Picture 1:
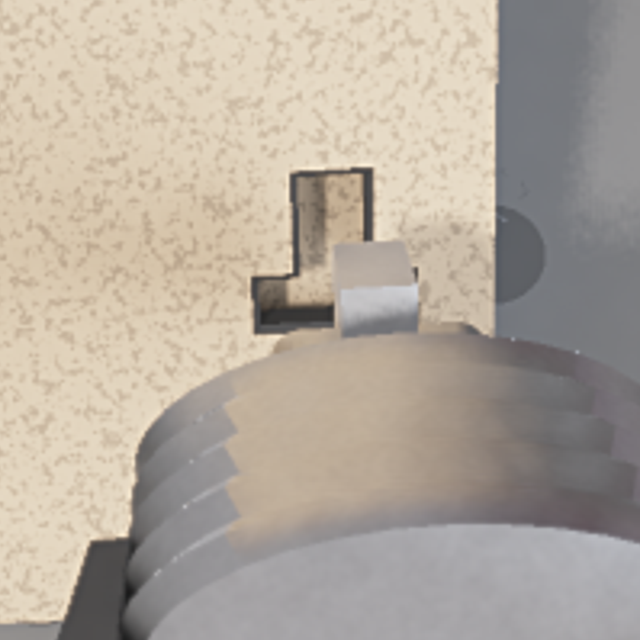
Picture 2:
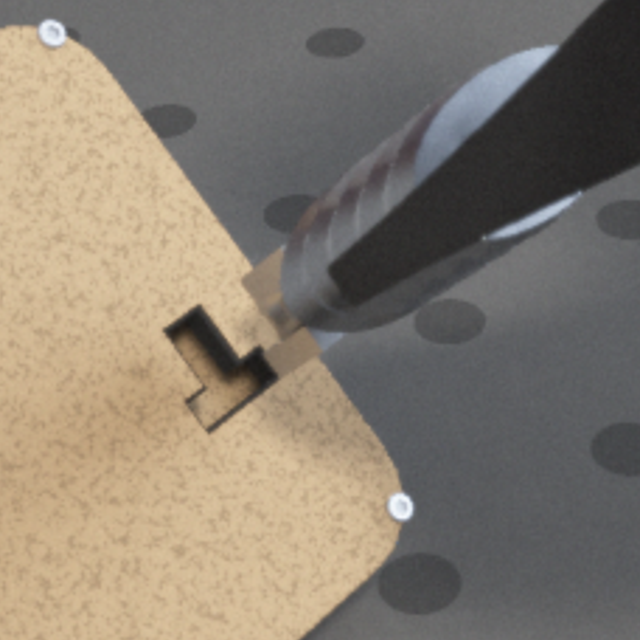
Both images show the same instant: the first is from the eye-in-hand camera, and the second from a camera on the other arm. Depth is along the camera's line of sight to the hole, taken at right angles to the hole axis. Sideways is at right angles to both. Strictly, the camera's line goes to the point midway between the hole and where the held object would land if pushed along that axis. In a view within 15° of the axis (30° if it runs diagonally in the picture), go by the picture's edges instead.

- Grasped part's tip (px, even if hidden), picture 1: (368, 318)
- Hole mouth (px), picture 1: (333, 251)
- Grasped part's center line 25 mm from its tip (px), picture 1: (391, 416)
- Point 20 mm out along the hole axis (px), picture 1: (345, 312)
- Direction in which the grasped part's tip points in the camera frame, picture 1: [0.05, -0.41, 0.91]
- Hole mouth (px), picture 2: (213, 361)
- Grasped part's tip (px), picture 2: (282, 312)
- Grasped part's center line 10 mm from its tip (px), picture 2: (313, 290)
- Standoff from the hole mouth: 21.9 mm
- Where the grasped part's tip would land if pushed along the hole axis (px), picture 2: (223, 355)
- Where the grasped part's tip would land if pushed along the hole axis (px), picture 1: (353, 251)
